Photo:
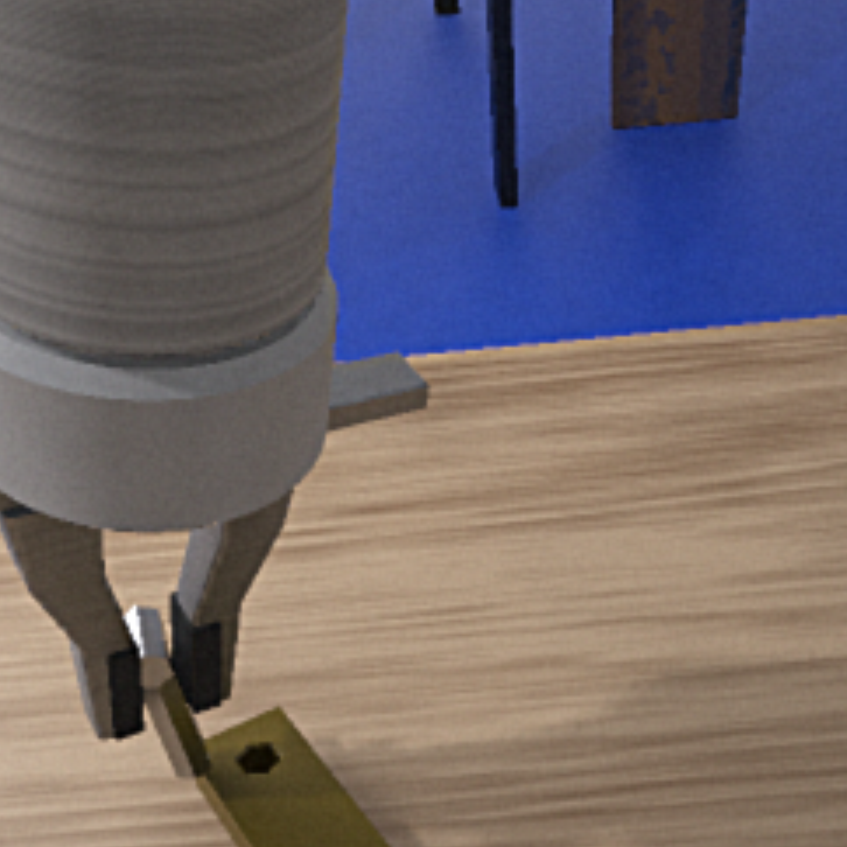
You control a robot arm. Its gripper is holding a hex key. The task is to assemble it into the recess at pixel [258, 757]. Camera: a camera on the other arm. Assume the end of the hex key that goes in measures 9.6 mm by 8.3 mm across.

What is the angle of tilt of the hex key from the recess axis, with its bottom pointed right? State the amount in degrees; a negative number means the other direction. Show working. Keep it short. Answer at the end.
Bottom at (194, 766)
30 mm back along its center line: (155, 674)
If it were straight, that would be at (165, 669)
The difference has a component of 11.3 px left
At about 4.77 px/mm, that's 11.3 / 4.77 = 2.4 mm
Its rear end leans asin(2.4 / 30) = 5° that way, so its bottom points right
Final answer: 5
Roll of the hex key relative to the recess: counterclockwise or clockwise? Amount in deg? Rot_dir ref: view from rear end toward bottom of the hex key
Hard to tell from this view: probably between 41° clockwise and 12° clockwise. I'd look again from closer, or from another side.
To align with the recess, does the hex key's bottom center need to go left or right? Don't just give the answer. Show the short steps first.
Bottom at (194, 766), recess at (258, 757)
Gap along the axis ≈ 1.0 mm
Pushed straight in, it lands at (194, 769)
Its miss has a component of 64.6 px left
Scale that way ≈ 4.38 px/mm
Offset = 64.6 / 4.38 = 14.7 mm
Final answer: Right
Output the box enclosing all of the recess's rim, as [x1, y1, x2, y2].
[238, 744, 279, 772]
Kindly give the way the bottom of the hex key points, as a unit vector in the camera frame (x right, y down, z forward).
[0.14, 0.71, 0.69]
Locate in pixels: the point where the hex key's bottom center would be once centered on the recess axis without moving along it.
(258, 755)
